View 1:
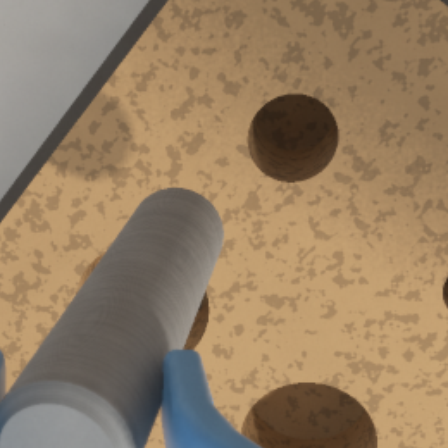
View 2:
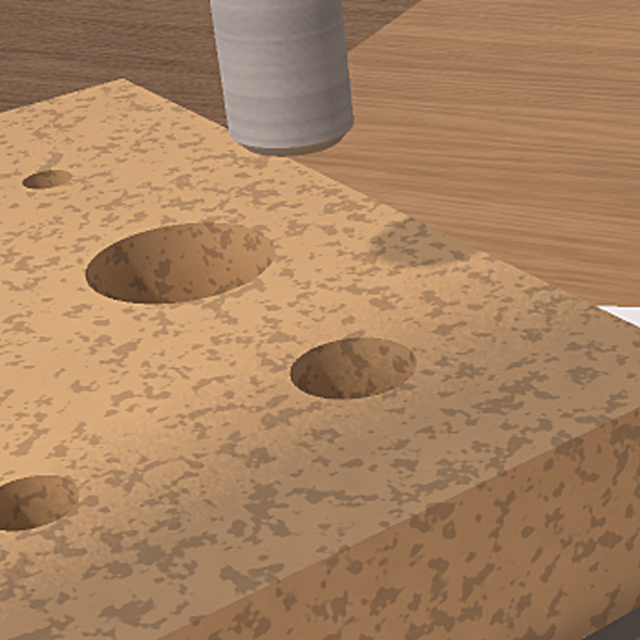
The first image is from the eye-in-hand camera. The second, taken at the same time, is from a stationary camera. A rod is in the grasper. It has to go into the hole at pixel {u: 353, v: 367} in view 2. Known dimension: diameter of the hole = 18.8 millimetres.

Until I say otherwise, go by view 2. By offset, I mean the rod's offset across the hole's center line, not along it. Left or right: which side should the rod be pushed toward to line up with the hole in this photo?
right
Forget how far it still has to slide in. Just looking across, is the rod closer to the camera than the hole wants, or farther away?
farther away
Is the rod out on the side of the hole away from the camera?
Yes
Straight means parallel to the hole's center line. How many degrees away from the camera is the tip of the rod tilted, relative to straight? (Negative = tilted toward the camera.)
-1.9°
